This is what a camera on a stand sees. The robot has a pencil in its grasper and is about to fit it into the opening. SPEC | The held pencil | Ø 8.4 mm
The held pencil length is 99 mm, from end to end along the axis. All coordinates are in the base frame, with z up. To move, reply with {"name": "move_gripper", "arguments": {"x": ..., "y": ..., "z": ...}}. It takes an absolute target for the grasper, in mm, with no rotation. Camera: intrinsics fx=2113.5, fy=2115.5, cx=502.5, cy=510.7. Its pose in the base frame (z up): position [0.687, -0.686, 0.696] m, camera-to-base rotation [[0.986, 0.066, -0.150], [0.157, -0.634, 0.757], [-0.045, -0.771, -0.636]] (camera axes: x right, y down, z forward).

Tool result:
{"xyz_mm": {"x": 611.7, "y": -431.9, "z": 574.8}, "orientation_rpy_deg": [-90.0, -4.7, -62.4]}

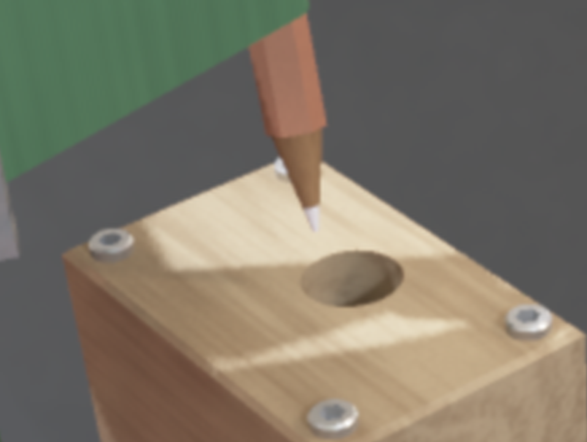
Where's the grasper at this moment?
{"x": 611.7, "y": -431.9, "z": 574.8}
